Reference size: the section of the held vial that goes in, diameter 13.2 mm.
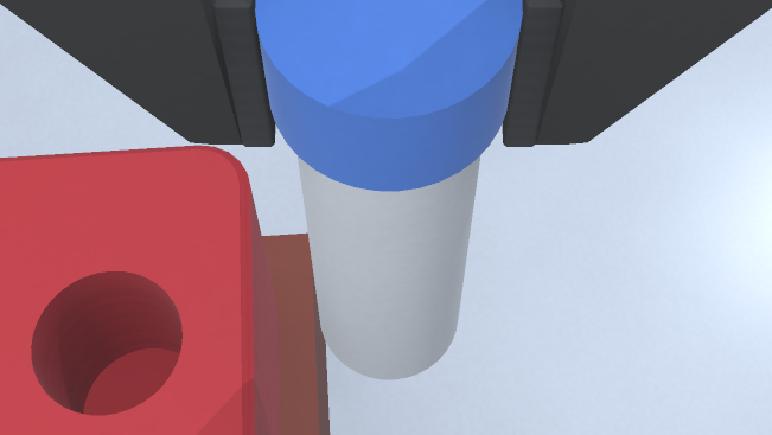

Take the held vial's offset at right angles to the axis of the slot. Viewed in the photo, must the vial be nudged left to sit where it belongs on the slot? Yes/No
Yes
